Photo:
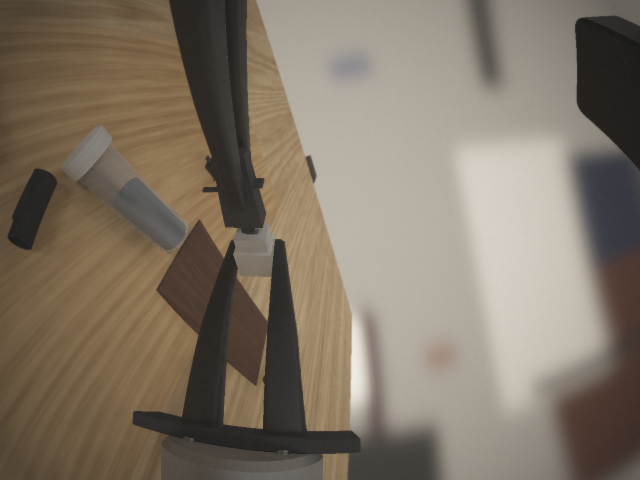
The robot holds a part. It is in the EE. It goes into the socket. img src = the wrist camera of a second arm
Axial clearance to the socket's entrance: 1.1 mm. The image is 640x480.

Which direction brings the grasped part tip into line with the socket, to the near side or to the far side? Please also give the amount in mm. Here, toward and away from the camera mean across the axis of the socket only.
0.7 mm to the far side

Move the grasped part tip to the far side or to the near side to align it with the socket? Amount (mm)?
0.7 mm to the far side

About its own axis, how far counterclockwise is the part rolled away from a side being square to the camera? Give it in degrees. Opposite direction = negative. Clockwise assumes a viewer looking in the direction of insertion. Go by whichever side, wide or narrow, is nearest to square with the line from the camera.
-22

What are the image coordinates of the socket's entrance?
x=251, y=231

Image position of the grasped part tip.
x=248, y=231

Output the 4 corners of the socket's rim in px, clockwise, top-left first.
x=244, y=229, x=259, y=229, x=258, y=234, x=243, y=234

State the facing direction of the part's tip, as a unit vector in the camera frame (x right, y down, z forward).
[0.00, 0.68, 0.73]

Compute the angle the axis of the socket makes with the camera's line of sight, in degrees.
46

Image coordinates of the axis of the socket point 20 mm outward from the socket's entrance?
x=243, y=195

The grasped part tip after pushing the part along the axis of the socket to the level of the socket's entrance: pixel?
x=249, y=233
